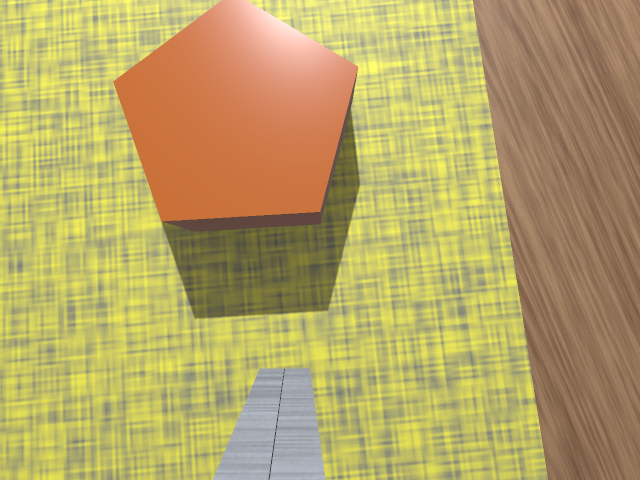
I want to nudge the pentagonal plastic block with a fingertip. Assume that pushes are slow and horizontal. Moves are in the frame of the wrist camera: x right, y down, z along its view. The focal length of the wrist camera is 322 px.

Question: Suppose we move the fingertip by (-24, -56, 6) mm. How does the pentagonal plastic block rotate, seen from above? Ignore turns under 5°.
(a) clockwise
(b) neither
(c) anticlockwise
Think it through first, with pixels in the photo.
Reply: The push goes from (286, 387) to (207, 185).
In the photo, it goes mostly up.
The center of mass is at (246, 130). Projected to the push's height, it's at (243, 124).
The push's line passes left of the center of mass.
Pushing up, left of the center of mass, turns it clockwise.
Answer: a

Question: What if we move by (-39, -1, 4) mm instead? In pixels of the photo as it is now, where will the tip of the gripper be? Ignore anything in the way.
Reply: (151, 377)

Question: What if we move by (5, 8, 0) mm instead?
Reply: (304, 415)
